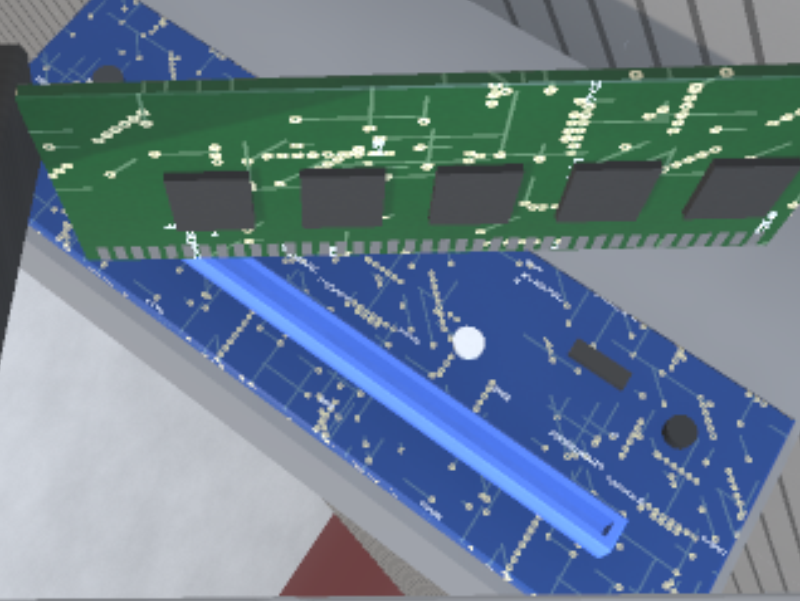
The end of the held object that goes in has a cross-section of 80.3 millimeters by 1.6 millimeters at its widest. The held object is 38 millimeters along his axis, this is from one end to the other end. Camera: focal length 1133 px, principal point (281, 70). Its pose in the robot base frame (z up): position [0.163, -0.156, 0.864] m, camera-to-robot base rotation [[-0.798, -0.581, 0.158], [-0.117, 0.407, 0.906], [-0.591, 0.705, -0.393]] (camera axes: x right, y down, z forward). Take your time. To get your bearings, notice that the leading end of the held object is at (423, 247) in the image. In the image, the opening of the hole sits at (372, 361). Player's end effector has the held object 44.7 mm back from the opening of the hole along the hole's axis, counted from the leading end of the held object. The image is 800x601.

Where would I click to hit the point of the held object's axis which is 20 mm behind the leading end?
(436, 168)

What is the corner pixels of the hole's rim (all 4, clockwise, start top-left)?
(175, 212), (609, 517), (600, 533), (165, 224)

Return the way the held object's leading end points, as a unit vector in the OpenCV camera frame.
[0.04, 0.54, 0.84]

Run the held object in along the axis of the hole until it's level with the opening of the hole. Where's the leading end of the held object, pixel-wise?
(394, 351)

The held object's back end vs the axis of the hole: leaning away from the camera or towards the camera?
away

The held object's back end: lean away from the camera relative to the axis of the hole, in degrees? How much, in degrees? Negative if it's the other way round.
+3

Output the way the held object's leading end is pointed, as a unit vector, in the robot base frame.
[-0.21, 0.98, 0.03]

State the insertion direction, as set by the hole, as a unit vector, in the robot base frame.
[-0.16, 0.99, 0.00]

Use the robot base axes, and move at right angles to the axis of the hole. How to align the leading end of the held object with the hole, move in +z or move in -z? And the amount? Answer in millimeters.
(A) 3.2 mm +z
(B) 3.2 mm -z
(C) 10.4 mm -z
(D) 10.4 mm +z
A

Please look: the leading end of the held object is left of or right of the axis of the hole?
right

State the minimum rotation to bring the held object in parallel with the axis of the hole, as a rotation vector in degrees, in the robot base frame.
[-2, 0, -3]

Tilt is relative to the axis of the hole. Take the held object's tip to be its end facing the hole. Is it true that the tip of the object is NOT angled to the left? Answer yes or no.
yes

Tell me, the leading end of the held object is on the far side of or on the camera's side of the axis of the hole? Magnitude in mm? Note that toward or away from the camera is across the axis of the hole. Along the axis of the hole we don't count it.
2.4 mm to the far side

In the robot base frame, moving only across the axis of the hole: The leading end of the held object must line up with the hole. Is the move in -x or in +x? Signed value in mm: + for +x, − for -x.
+1.9

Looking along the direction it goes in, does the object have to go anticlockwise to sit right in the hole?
No

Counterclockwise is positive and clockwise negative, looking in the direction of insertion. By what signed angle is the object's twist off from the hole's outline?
+37°
